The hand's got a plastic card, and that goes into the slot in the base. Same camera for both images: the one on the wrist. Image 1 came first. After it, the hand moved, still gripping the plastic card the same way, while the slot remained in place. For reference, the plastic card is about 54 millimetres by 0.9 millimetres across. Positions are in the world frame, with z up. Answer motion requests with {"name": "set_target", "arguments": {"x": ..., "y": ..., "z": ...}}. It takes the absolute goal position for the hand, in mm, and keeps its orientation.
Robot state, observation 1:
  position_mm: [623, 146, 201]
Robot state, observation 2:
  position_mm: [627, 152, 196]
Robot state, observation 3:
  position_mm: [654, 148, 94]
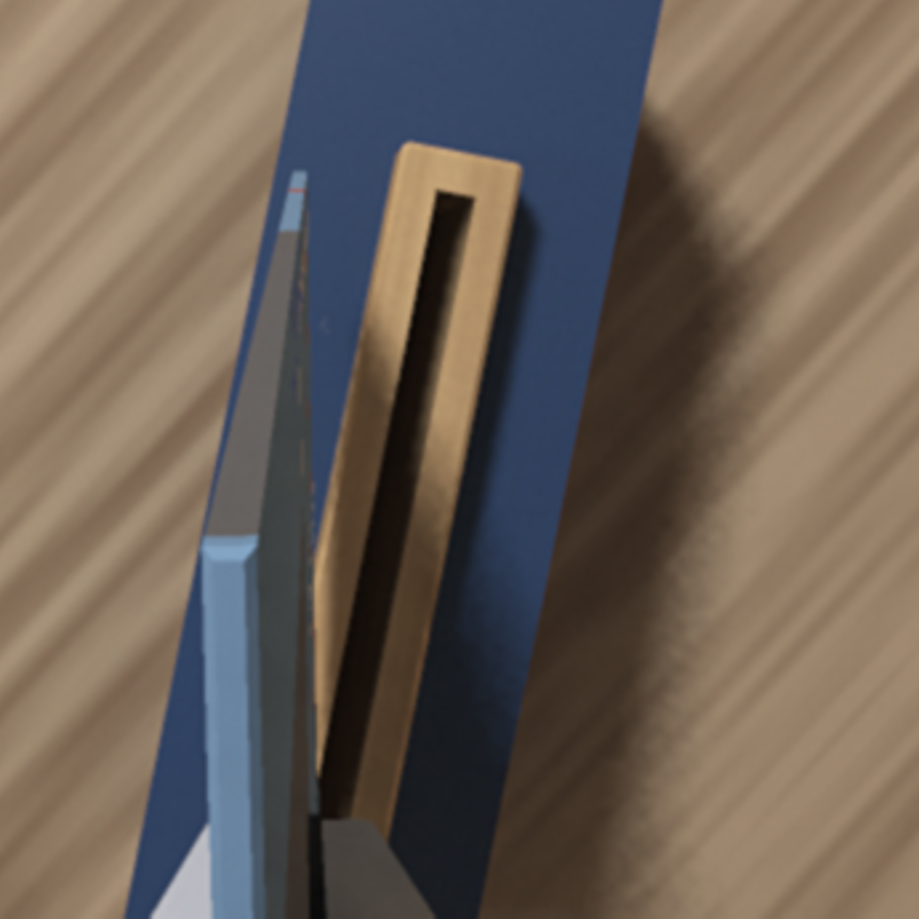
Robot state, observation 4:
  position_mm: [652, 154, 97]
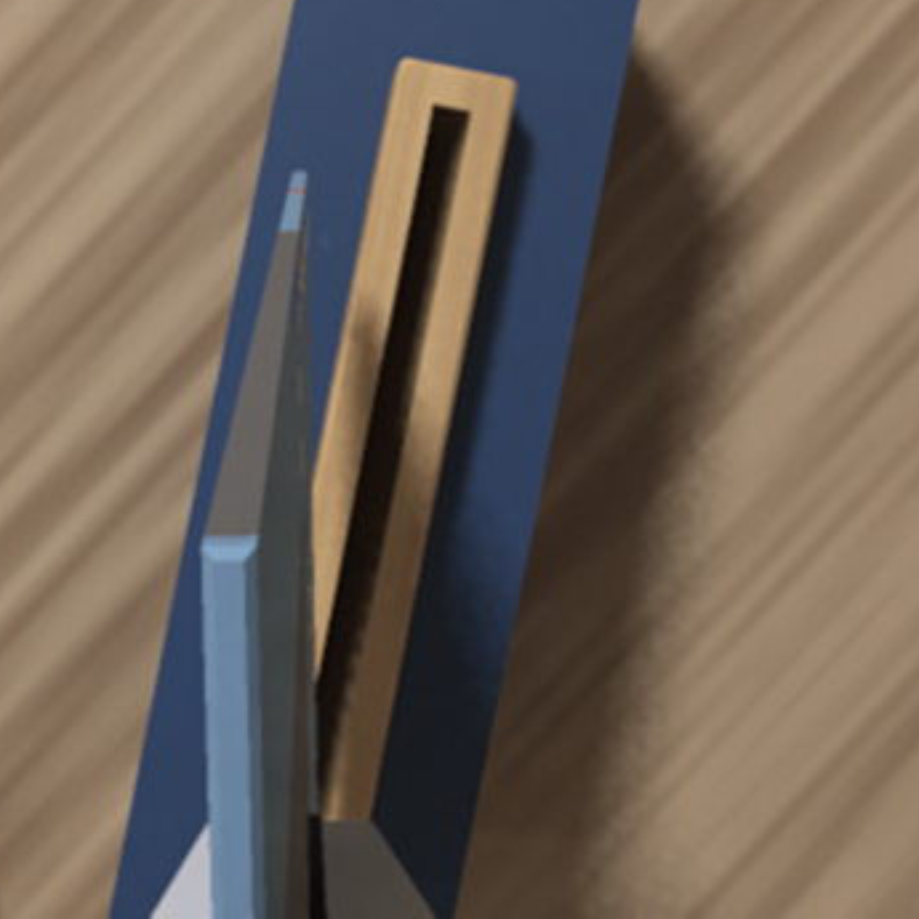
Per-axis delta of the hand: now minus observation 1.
[29, 8, -104]
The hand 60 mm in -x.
{"name": "set_target", "arguments": {"x": 592, "y": 154, "z": 97}}
